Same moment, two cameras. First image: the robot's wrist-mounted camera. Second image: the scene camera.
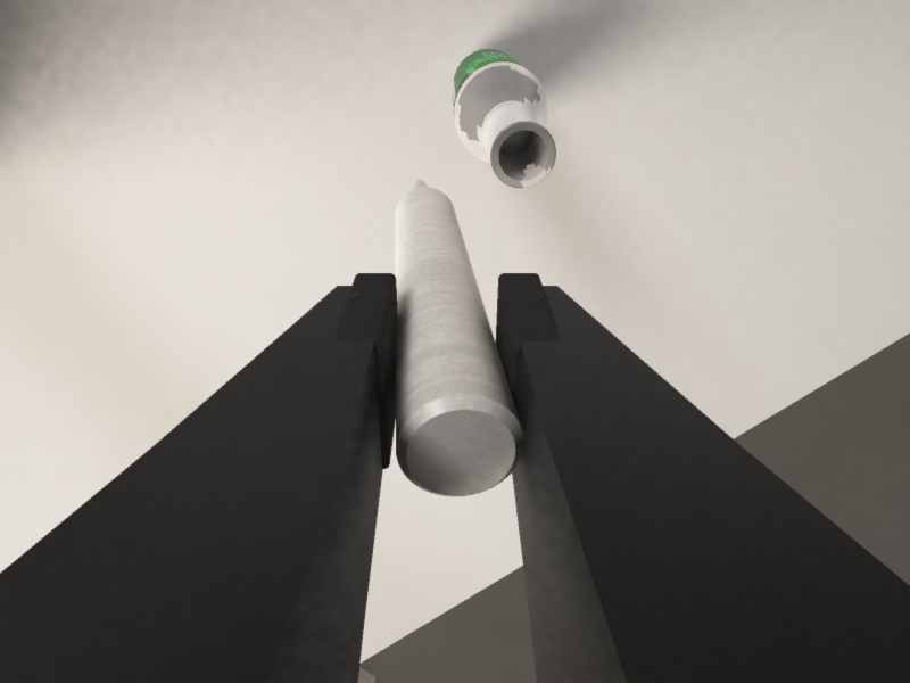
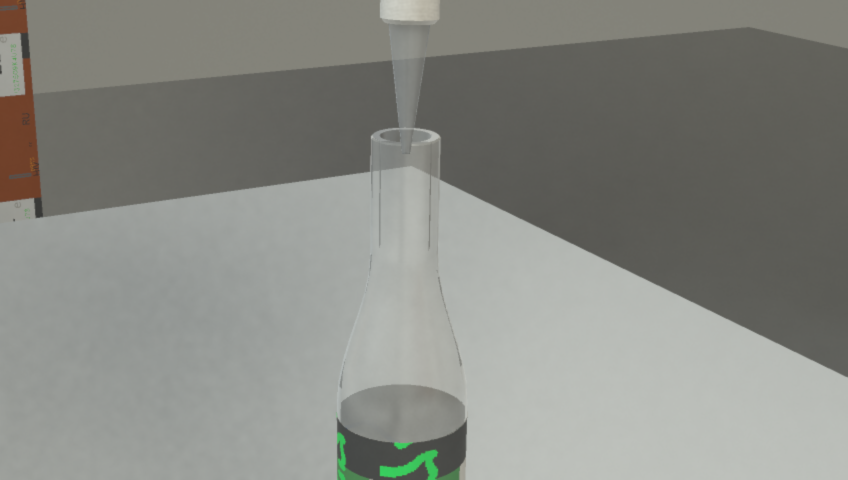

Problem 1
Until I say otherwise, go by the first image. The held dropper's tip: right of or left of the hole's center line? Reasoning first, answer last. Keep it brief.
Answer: Tip at (419, 182), hole at (523, 155)
Gap along the axis ≈ 2.8 mm
Pushed straight in, it lands at (420, 179)
Its miss has a component of 102.5 px left
Scale that way ≈ 4.0 px/mm
Offset = 102.5 / 4.0 = 25.6 mm
Answer: Left
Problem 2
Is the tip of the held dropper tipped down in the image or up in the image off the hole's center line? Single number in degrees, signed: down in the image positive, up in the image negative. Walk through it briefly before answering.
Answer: Tip at (419, 182)
50 mm back along its center line: (430, 252)
If it were straight, that would be at (408, 254)
The difference has a component of 1.1 px up in the image
At about 5.4 px/mm, that's 1.1 / 5.4 = 0.2 mm
Its back end leans asin(0.2 / 50) = 0° that way
Answer: 0
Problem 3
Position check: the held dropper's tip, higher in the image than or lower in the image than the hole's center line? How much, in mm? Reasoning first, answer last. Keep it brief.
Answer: Tip at (419, 182), hole at (523, 155)
Gap along the axis ≈ 2.8 mm
Pushed straight in, it lands at (420, 179)
Its miss has a component of 23.9 px down in the image
Scale that way ≈ 4.05 px/mm
Offset = 23.9 / 4.05 = 5.9 mm
Answer: Lower, 5.9 mm
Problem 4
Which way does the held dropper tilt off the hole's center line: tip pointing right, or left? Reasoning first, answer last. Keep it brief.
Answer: Tip at (419, 182)
50 mm back along its center line: (430, 252)
If it were straight, that would be at (408, 254)
The difference has a component of 22.1 px right
At about 5.71 px/mm, that's 22.1 / 5.71 = 3.9 mm
Its back end leans asin(3.9 / 50) = 4° that way, so its tip points left
Answer: Left
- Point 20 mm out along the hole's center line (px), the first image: (533, 175)
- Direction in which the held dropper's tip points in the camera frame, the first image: [-0.08, -0.47, 0.88]
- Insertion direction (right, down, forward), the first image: [0.00, -0.48, 0.88]
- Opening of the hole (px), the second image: (405, 135)
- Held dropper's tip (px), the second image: (406, 153)
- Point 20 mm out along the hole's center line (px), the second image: (406, 51)
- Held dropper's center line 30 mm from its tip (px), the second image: (409, 12)
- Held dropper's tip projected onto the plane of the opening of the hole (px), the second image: (405, 165)
